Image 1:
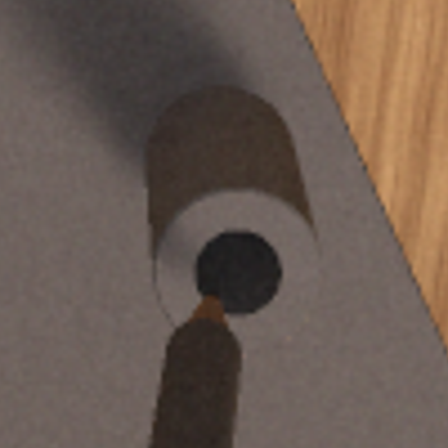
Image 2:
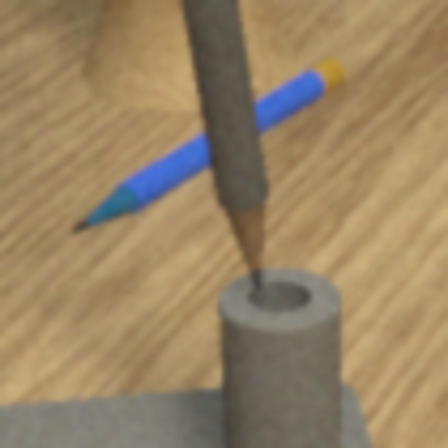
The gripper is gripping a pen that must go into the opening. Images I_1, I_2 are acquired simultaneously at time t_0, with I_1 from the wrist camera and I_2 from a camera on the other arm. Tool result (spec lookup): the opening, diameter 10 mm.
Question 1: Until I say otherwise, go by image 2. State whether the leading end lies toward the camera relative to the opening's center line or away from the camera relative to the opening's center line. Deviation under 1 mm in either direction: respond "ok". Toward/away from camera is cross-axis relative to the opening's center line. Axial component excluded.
ok
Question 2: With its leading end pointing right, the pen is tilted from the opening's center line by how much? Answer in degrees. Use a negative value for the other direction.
6.7
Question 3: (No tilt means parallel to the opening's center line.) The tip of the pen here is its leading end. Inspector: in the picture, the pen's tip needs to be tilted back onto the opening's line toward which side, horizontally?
Left
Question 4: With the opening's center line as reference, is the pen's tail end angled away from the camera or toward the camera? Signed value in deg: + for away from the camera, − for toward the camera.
0.0
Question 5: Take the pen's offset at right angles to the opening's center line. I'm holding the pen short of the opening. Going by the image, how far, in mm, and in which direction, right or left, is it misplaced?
3.2 mm, left
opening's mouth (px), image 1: [238, 272]
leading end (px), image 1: [213, 291]
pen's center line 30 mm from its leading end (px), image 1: [195, 418]
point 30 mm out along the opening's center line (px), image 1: [255, 386]
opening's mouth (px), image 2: [279, 296]
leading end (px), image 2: [258, 288]
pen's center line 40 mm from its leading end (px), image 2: [218, 51]
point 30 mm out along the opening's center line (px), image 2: [274, 122]
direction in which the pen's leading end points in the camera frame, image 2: [0.18, 0.82, 0.54]
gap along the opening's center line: 1.9 mm
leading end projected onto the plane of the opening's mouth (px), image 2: [259, 298]
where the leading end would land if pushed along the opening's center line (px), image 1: [212, 284]
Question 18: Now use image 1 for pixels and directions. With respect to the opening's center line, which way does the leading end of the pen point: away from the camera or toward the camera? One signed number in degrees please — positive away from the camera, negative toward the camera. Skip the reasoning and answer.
-1.3
